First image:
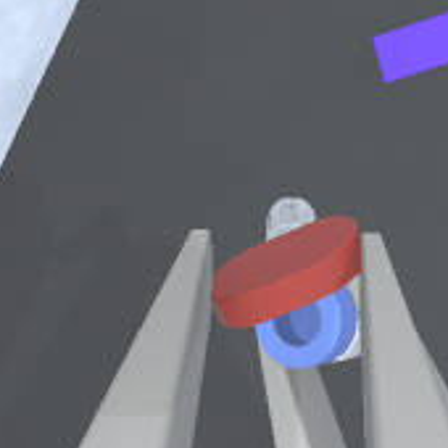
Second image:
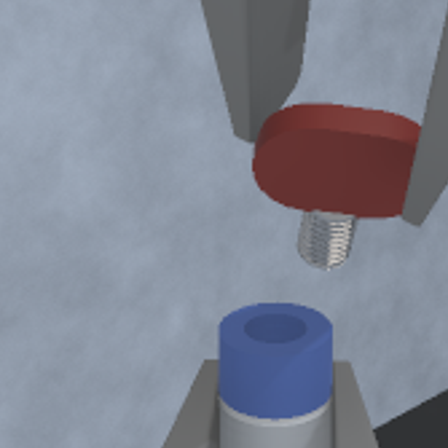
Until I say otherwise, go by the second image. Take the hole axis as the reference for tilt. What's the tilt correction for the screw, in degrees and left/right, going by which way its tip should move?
7° right

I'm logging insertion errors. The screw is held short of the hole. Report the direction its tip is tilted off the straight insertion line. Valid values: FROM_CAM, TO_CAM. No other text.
FROM_CAM

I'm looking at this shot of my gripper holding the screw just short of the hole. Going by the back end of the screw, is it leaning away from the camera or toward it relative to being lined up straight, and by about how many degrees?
Toward the camera, 30°

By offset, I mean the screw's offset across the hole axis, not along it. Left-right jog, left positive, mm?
6.6 mm

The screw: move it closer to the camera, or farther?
Closer

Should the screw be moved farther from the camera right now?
No

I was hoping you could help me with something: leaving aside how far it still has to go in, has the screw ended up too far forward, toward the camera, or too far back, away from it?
back
